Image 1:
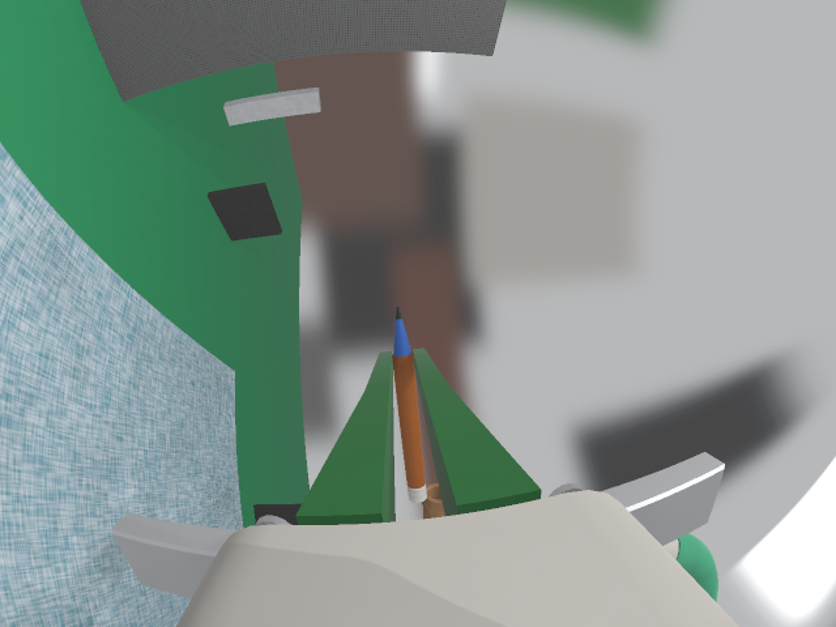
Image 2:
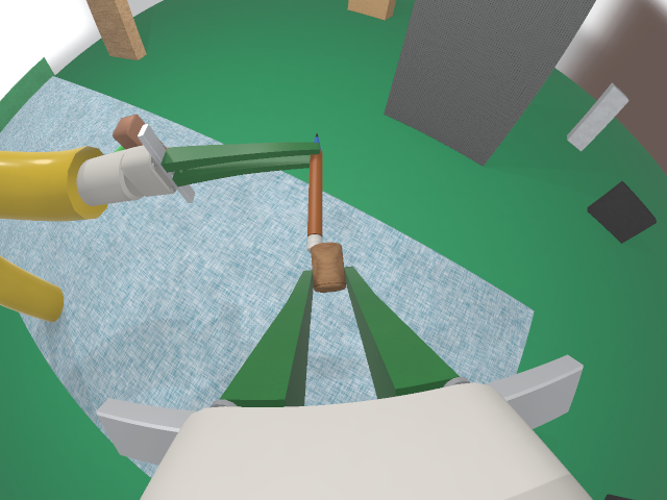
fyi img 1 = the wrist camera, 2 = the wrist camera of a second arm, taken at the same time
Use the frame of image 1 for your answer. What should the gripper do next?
Tilt the grasped pen's back end 5° to the right and 4° toward the viewer, pivoting on its leading end. Move the grasped pen 11.3 mm to the right and 8.5 mm away from the viewer. Then guide it straight in.
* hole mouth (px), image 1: (439, 492)
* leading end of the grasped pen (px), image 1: (418, 499)
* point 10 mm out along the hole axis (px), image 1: (440, 477)
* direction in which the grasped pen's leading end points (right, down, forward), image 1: [0.09, 0.99, 0.11]
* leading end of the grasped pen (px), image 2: (314, 251)
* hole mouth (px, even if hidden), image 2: (326, 247)
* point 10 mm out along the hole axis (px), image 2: (324, 230)
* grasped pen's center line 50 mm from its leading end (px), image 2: (315, 184)
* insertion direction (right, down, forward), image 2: [0.09, 0.95, -0.30]
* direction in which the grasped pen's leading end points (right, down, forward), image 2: [0.02, 0.92, -0.38]
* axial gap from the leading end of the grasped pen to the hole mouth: 1.8 mm
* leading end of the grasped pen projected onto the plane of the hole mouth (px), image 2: (315, 254)
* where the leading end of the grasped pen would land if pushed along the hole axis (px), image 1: (418, 501)

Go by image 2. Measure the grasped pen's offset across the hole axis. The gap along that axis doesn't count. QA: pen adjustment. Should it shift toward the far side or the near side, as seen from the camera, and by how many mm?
Near side, 12.4 mm

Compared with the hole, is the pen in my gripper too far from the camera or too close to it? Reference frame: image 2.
It's too far from the camera.
